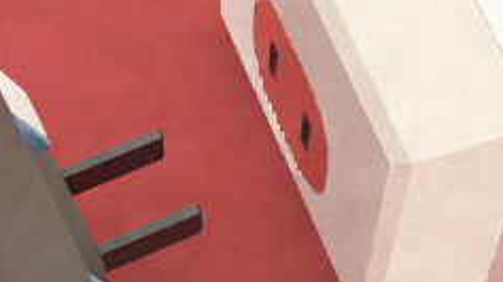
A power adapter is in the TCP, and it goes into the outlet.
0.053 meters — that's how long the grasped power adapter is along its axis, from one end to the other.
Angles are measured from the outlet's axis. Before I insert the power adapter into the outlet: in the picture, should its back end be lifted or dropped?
Lifted
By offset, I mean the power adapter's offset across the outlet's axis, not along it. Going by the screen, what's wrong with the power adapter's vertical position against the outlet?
It's low
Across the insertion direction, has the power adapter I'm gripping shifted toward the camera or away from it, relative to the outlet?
It has shifted toward the camera.
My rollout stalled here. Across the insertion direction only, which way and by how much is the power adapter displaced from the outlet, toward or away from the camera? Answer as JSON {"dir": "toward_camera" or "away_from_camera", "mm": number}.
{"dir": "toward_camera", "mm": 3.7}
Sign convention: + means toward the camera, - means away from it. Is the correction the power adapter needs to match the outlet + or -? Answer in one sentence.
The correction is -.
